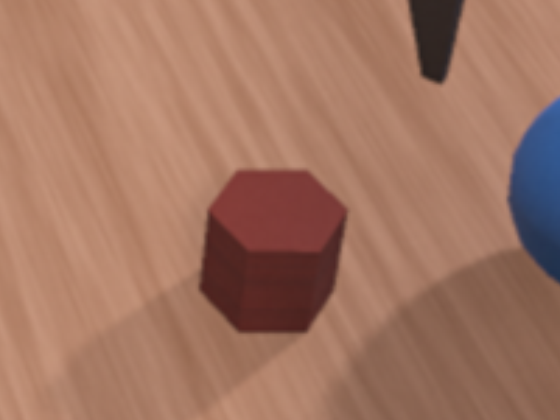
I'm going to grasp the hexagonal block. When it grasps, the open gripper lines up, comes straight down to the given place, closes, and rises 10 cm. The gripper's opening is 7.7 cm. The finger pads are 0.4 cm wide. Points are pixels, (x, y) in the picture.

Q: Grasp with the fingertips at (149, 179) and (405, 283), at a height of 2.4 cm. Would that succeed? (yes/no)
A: yes
